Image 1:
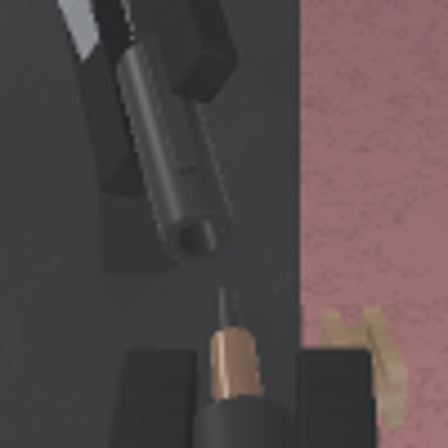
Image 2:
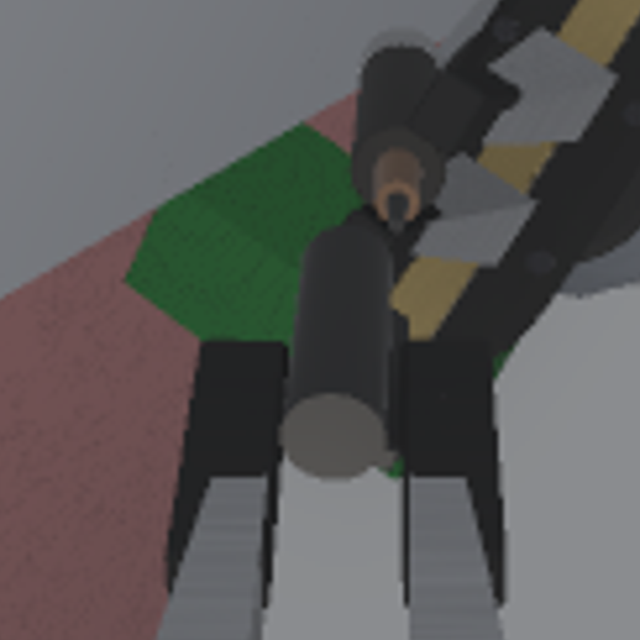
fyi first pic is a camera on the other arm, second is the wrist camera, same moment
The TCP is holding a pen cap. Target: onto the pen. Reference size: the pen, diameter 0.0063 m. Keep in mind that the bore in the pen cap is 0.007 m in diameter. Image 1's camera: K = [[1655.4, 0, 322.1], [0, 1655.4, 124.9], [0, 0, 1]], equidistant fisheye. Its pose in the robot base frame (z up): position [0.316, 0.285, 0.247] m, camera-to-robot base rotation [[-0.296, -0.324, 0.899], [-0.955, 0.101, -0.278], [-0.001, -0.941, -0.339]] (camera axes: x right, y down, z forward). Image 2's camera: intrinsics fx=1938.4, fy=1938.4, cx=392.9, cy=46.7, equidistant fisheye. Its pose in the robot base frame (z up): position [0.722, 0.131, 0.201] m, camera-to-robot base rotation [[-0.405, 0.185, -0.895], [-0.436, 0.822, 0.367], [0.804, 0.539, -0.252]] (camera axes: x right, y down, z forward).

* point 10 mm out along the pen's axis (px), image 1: [220, 237]
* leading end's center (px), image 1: [200, 238]
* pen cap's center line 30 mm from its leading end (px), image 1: [158, 93]
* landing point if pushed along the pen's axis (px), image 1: [208, 317]
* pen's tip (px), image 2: [396, 225]
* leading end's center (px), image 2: [347, 264]
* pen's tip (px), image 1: [226, 290]
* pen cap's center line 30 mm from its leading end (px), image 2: [335, 404]
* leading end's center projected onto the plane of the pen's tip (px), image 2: [351, 222]
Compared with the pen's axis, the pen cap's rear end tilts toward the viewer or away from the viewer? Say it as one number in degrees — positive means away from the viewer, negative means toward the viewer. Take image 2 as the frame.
9
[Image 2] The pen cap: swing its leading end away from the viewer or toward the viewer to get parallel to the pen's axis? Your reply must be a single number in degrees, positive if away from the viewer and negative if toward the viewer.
9
